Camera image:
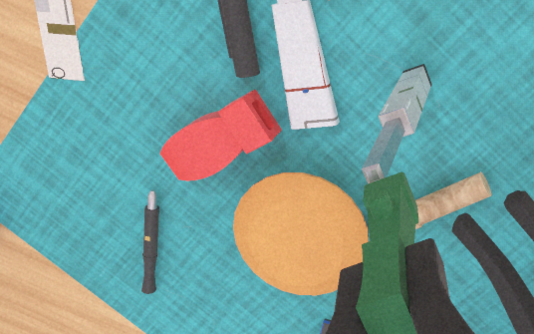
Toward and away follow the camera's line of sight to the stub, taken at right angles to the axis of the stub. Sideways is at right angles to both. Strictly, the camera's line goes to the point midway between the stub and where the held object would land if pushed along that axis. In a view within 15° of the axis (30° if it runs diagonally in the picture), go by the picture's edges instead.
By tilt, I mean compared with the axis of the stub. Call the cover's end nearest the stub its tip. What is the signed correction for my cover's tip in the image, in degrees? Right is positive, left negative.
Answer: 8°
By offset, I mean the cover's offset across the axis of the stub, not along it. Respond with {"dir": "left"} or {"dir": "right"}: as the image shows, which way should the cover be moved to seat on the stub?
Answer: {"dir": "left"}
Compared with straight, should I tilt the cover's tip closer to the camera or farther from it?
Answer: Closer to the camera.
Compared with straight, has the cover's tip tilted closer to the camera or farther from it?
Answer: Farther from the camera.
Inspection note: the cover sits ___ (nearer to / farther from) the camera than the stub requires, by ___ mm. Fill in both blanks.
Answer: Farther from, 3 mm
